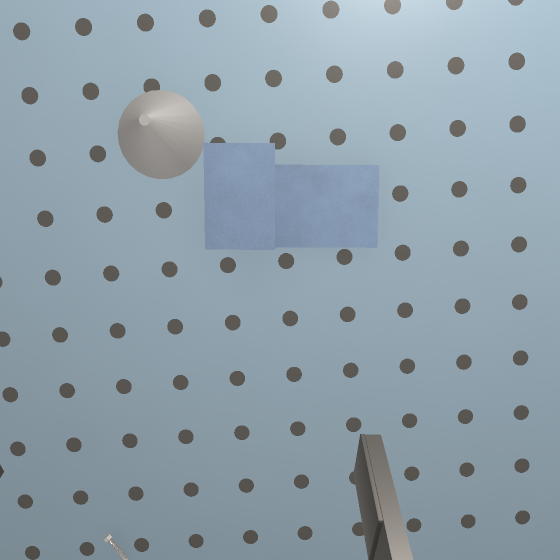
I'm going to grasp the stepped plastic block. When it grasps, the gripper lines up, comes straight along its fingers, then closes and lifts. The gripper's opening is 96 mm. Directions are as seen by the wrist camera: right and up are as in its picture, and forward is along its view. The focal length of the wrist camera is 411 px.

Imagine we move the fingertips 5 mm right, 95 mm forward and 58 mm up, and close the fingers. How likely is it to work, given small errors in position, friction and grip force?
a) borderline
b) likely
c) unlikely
a

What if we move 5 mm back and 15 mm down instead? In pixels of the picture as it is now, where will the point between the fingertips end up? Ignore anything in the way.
(171, 518)

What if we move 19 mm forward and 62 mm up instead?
(191, 228)

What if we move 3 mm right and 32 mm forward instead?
(207, 413)

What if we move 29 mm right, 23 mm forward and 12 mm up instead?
(285, 386)

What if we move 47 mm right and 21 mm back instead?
(368, 493)

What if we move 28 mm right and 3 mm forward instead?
(281, 448)

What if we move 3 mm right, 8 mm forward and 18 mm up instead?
(193, 379)
